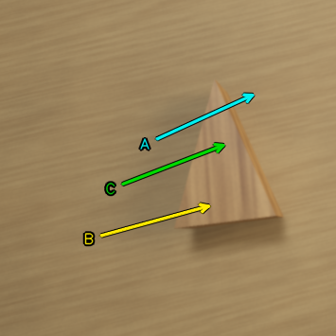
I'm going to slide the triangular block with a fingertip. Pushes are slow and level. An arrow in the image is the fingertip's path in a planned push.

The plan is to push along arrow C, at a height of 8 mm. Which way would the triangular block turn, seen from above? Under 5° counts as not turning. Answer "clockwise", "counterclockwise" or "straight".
clockwise
